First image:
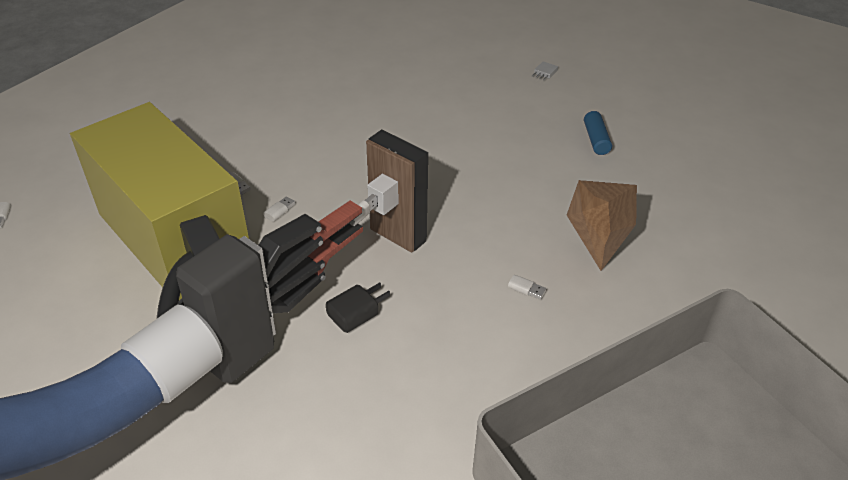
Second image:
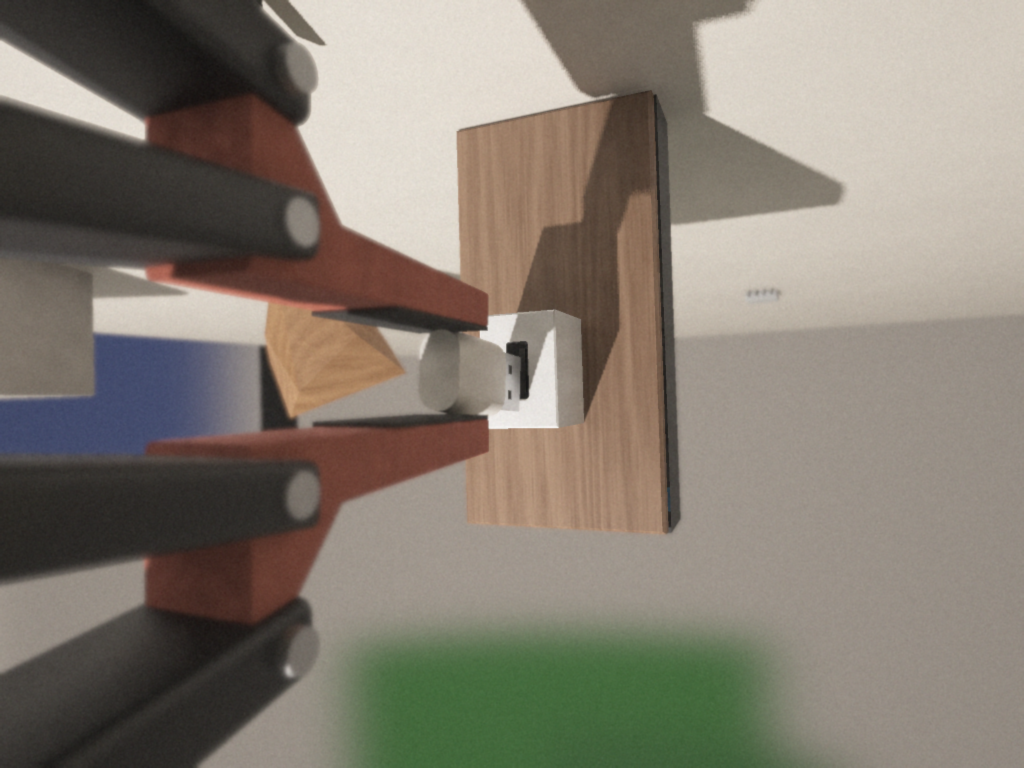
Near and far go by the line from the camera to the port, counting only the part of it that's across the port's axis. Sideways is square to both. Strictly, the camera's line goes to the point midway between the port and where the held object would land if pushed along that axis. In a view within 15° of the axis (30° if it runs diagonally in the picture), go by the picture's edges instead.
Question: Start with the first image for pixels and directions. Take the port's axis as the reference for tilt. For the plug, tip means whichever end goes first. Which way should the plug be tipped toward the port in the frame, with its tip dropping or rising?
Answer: dropping
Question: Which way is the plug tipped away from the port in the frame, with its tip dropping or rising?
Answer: rising
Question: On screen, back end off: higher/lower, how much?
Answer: Lower, 3°
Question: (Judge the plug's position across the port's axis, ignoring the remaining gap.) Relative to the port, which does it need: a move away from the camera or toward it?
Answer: away
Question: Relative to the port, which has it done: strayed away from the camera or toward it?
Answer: toward
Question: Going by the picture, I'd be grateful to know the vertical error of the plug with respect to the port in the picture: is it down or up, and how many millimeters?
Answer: Up, 1.1 mm
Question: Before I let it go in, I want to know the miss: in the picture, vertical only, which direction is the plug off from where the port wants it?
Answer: Up
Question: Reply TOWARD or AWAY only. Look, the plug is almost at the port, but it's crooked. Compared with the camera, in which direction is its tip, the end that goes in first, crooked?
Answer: TOWARD
